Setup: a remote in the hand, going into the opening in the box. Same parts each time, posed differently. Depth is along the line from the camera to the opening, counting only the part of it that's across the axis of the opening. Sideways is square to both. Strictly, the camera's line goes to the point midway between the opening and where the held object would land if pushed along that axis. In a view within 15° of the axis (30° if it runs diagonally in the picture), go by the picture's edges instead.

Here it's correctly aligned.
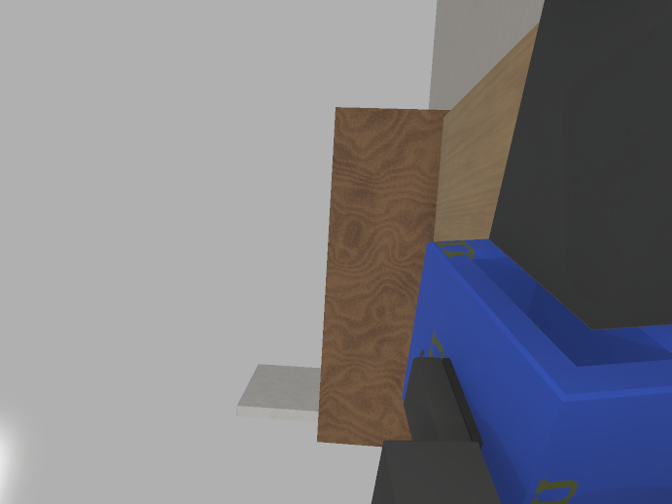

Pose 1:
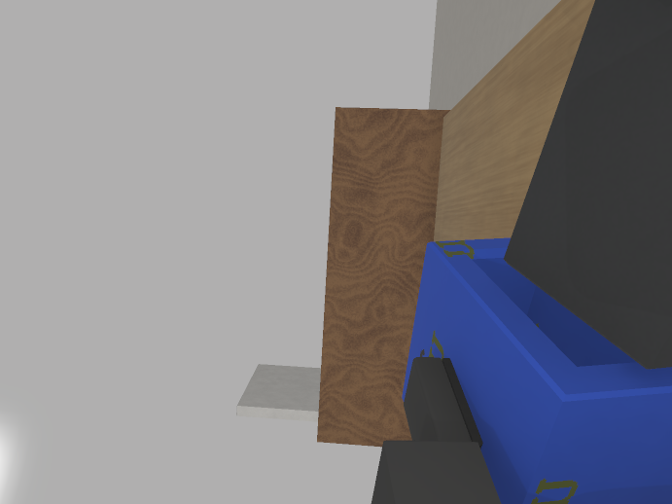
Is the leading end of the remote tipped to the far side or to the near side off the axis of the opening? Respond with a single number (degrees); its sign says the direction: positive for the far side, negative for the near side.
-3
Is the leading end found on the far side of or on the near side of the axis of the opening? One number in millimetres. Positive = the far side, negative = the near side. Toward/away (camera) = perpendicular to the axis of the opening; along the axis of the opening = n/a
-6.0
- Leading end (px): (595, 306)

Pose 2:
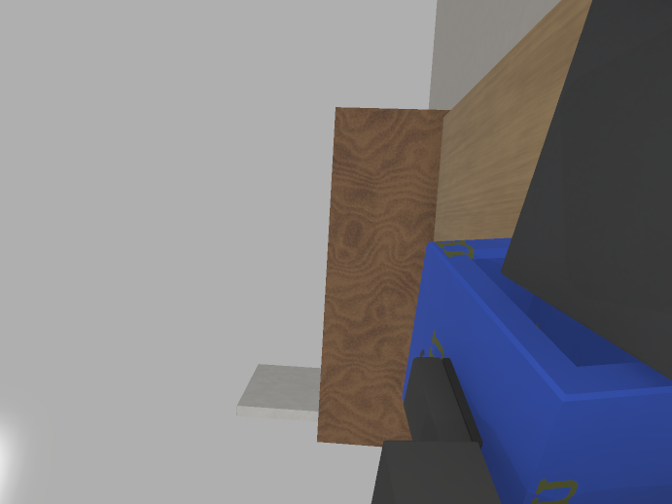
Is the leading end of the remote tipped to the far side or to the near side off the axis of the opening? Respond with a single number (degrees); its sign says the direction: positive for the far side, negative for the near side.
-4
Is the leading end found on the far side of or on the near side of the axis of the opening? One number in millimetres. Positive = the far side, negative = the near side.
-7.3
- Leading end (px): (602, 316)

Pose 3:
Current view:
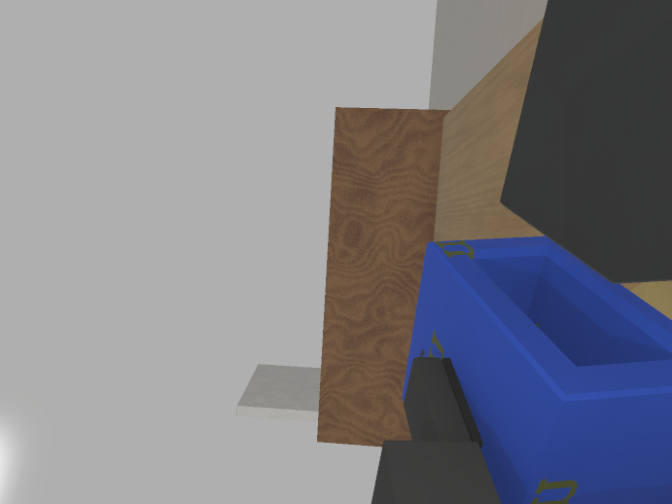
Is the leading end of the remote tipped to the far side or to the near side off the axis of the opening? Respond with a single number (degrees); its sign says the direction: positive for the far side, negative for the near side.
0
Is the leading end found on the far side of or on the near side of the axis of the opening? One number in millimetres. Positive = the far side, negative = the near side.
+0.5
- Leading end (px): (582, 237)

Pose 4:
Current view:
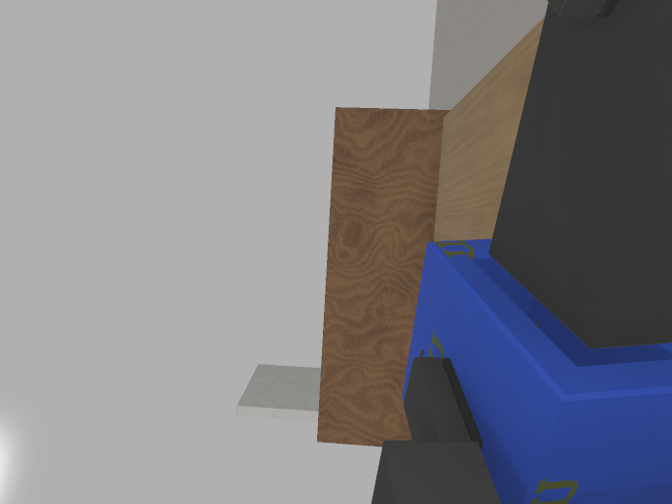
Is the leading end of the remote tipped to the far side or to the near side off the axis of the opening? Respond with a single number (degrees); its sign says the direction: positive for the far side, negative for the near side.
0
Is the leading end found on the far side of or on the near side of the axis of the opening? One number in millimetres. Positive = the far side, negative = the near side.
-0.3
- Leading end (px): (564, 294)
